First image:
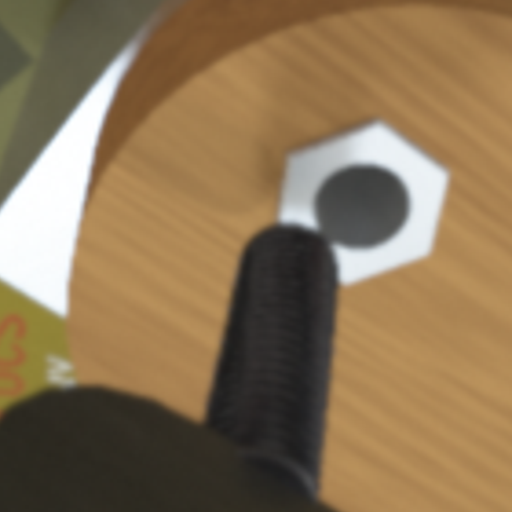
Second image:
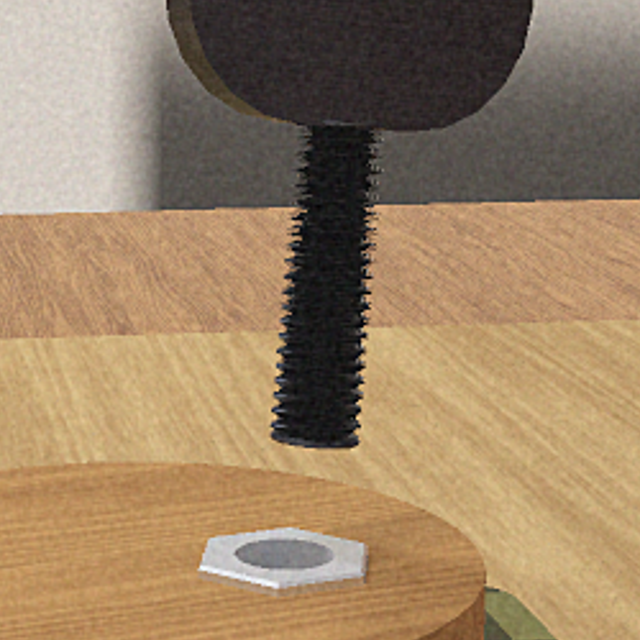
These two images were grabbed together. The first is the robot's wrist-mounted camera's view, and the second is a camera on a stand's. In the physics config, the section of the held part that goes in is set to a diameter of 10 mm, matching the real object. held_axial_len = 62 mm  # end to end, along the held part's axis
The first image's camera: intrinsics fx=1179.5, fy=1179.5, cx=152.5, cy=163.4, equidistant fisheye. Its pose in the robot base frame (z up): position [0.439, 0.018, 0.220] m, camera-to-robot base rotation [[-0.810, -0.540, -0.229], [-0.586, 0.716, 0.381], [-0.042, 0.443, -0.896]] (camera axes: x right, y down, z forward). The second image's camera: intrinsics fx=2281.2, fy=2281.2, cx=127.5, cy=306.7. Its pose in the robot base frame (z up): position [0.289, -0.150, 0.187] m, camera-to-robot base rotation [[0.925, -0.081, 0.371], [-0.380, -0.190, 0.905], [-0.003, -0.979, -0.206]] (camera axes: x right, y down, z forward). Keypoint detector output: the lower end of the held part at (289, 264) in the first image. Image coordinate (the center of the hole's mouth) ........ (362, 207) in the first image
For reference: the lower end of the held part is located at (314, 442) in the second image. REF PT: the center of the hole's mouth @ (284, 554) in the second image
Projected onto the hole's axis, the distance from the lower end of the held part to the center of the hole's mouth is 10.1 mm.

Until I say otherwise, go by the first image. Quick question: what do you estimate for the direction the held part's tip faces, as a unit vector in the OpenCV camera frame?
[0.18, -0.43, 0.89]
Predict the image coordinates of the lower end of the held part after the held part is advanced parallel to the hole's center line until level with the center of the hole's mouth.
(284, 213)
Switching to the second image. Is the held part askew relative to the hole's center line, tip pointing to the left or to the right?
Left
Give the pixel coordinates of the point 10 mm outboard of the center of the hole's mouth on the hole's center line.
(285, 461)
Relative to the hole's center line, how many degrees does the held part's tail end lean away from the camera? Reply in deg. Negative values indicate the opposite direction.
7
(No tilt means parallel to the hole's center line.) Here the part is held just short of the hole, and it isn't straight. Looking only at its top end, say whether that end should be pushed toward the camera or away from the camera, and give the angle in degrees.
Toward the camera, 7°
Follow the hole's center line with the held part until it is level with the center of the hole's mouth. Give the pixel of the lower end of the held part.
(312, 532)
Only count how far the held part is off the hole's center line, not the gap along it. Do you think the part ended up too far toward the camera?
No
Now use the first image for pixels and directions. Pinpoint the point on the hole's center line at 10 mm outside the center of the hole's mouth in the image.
(373, 256)
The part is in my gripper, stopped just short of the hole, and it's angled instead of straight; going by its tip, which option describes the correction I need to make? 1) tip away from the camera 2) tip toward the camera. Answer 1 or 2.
2
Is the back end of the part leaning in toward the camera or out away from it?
toward
